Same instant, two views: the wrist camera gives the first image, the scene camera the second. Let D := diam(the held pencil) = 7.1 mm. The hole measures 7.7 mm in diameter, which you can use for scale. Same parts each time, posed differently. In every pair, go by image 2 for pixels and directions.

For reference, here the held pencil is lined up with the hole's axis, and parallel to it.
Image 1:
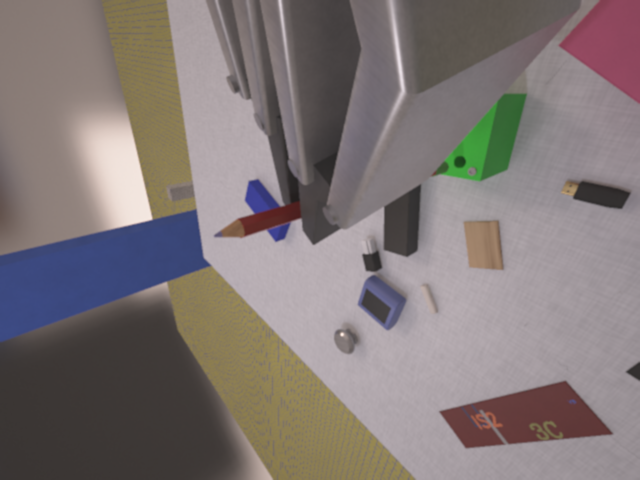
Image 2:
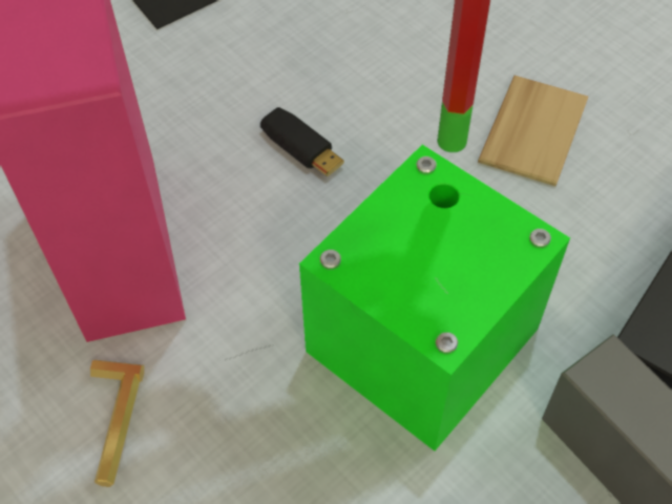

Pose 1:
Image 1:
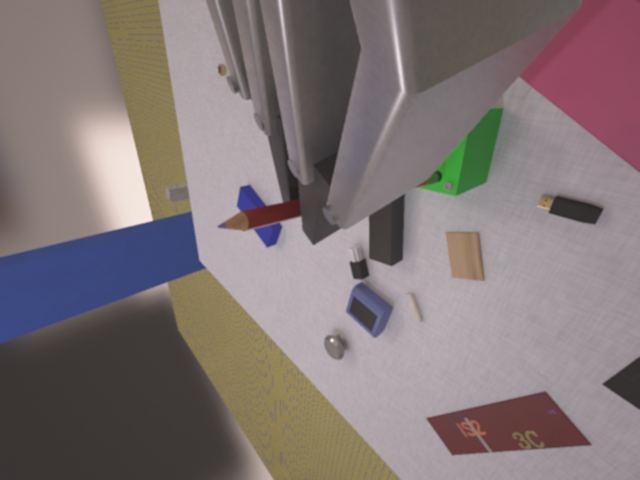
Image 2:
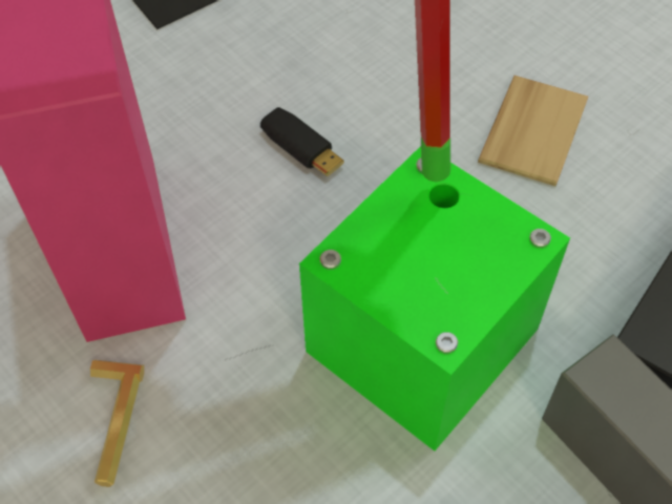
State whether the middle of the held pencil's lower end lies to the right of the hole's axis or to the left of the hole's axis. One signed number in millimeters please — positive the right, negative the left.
-3

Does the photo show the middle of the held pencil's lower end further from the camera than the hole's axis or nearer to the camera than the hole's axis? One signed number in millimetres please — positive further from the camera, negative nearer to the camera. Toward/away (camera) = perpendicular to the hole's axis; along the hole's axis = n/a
0

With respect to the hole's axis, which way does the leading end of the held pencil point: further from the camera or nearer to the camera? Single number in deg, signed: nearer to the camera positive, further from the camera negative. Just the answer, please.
-2

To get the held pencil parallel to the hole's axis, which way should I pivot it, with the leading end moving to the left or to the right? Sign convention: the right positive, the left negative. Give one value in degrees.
-5

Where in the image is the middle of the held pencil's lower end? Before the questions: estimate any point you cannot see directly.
(436, 172)

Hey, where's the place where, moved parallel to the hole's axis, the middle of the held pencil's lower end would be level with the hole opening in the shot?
(433, 192)

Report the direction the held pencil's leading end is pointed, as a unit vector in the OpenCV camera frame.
[0.11, 0.51, 0.85]

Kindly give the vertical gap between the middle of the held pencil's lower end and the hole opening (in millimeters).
8

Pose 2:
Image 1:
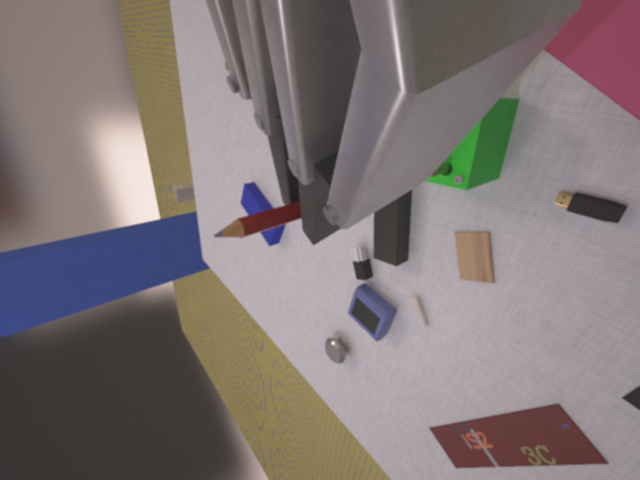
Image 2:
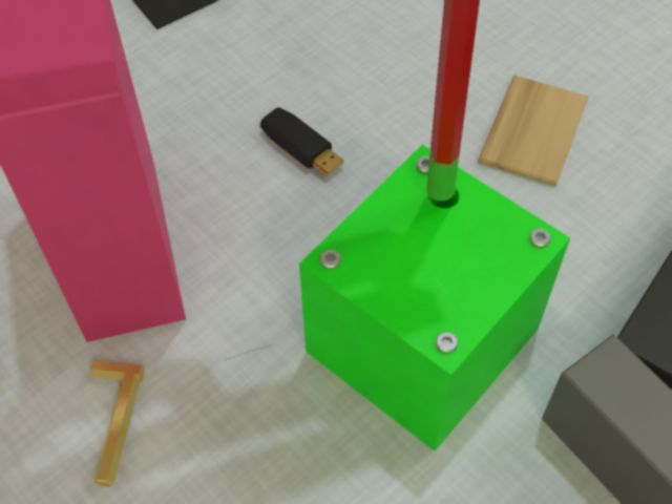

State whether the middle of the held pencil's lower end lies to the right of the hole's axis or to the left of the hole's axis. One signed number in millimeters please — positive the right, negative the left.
-1

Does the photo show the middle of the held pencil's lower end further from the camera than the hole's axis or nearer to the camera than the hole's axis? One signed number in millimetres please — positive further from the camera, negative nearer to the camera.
-2

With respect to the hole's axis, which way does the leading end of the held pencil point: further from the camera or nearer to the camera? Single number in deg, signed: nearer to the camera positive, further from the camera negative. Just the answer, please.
2

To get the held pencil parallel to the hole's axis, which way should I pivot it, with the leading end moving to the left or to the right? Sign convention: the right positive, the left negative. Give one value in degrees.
-1

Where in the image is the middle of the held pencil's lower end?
(440, 191)

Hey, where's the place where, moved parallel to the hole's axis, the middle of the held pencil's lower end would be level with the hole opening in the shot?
(439, 200)

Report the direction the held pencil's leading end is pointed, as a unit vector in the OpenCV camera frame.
[0.03, 0.56, 0.83]

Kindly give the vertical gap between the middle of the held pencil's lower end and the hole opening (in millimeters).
3

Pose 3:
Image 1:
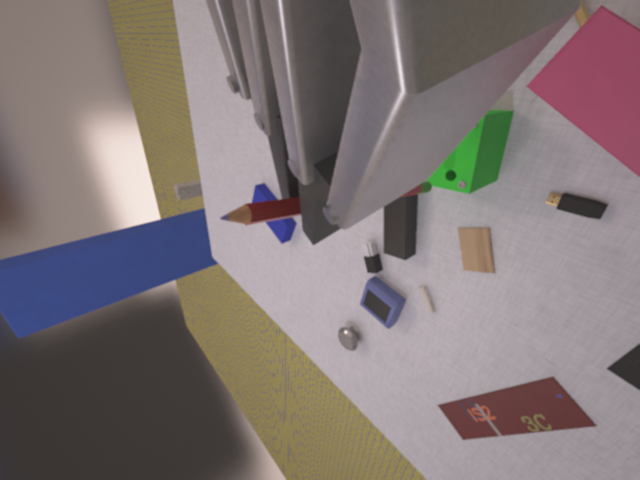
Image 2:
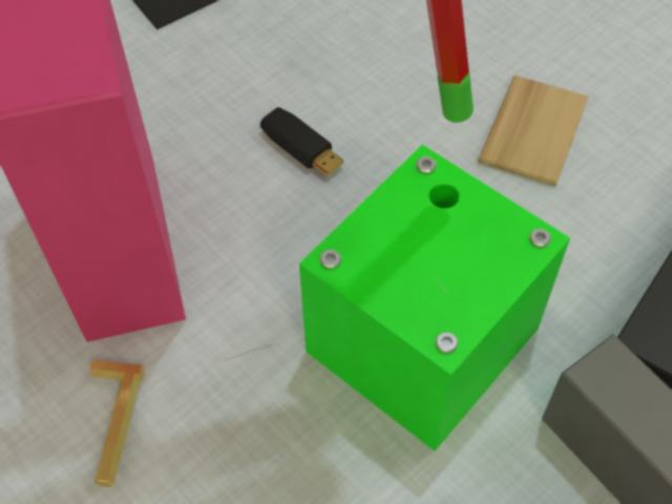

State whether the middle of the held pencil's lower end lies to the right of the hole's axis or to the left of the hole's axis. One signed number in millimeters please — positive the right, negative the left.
0

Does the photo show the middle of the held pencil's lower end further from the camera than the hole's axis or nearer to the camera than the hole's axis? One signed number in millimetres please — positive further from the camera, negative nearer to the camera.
1

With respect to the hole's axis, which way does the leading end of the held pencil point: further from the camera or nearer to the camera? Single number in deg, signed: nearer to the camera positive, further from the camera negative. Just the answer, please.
-5

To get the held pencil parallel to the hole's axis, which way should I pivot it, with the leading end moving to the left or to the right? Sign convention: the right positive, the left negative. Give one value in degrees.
-10

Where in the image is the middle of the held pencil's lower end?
(458, 112)

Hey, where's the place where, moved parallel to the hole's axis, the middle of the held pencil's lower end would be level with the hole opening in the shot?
(446, 191)

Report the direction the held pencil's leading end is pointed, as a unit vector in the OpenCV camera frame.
[0.20, 0.48, 0.86]

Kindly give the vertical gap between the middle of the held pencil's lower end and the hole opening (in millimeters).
30
